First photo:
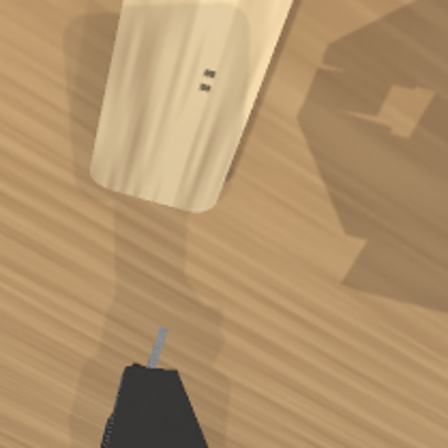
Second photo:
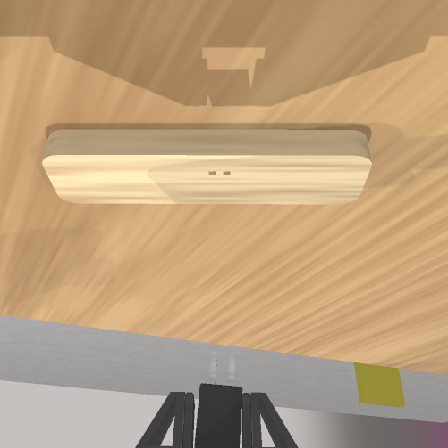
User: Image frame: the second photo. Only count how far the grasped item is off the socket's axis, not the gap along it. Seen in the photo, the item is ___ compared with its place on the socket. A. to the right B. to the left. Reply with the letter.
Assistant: A
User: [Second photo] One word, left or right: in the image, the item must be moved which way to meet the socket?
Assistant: left
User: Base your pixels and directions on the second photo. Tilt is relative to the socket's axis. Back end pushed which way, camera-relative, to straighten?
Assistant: Toward the camera.
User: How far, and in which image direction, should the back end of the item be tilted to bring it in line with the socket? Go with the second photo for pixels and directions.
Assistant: 4° to the right
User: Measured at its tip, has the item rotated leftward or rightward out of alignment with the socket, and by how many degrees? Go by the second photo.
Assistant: Rightward, 4°
